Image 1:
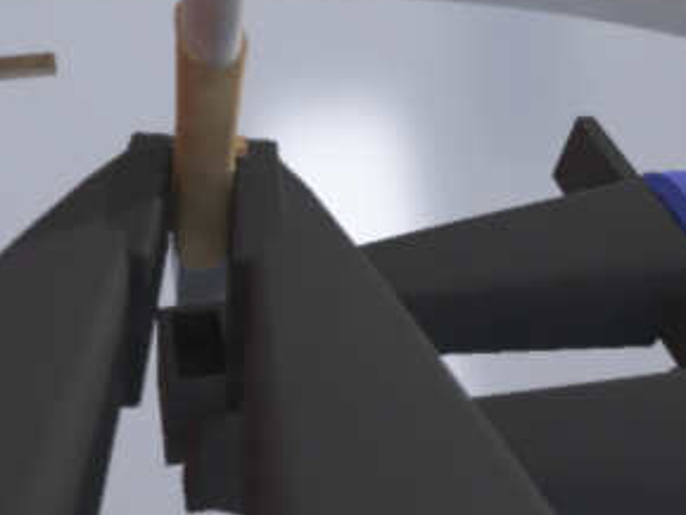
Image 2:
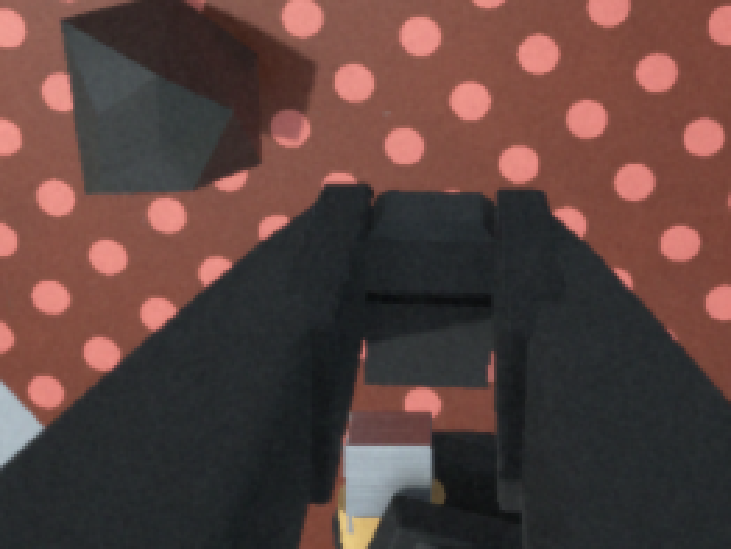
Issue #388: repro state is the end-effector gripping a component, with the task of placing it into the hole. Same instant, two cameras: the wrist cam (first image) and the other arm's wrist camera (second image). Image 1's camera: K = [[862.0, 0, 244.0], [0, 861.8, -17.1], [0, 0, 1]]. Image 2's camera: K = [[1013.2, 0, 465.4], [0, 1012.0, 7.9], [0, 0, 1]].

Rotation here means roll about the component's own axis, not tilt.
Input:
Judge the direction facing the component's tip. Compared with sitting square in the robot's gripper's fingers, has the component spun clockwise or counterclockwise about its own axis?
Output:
clockwise
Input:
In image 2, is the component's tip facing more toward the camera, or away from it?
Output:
toward
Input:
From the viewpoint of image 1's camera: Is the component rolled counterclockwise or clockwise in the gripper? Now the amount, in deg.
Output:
counterclockwise, 11 degrees
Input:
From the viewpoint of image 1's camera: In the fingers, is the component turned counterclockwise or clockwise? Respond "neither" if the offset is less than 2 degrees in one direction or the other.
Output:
counterclockwise
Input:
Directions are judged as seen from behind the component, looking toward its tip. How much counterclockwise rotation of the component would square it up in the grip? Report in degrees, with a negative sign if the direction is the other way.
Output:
-11
